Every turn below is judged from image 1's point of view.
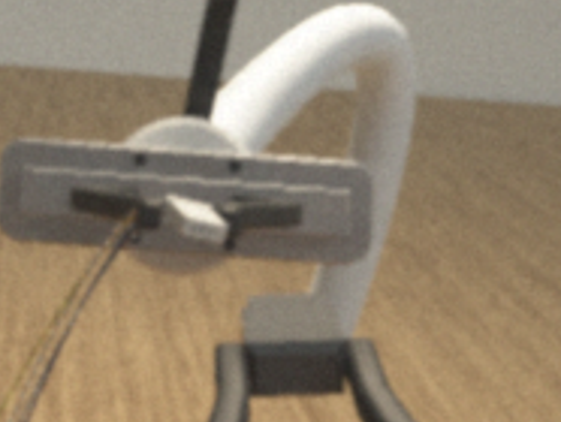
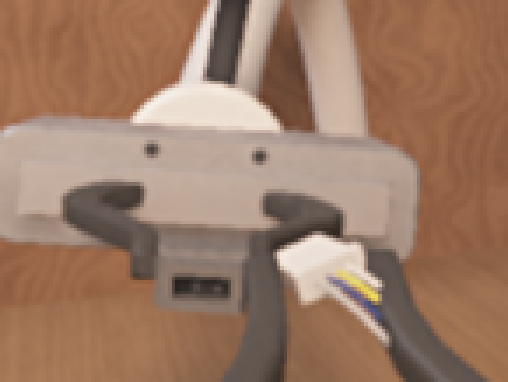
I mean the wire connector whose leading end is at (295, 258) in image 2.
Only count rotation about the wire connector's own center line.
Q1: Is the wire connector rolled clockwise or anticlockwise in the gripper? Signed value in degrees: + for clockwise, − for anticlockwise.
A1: 15.8
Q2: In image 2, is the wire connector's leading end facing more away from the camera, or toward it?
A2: Away
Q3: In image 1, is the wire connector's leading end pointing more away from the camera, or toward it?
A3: Toward
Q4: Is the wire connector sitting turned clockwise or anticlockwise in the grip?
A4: Clockwise
